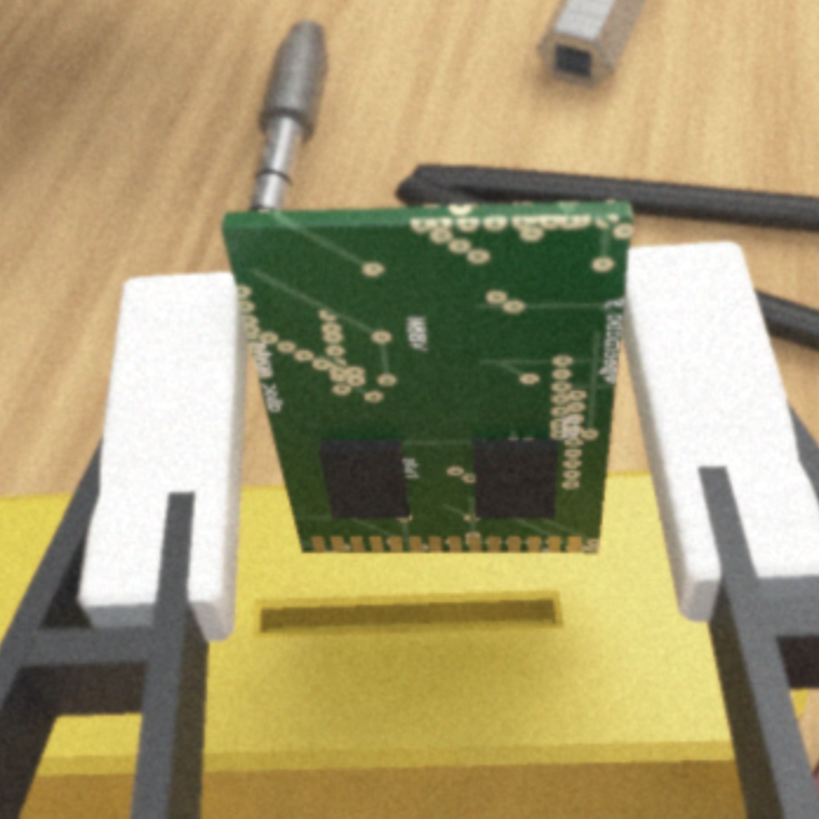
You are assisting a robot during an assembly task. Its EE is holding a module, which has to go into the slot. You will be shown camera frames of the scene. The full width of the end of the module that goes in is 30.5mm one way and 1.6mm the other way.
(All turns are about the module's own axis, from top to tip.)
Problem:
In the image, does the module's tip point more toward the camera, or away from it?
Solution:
away
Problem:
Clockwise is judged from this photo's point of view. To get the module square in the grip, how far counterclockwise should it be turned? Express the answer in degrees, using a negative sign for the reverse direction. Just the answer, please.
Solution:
2.7
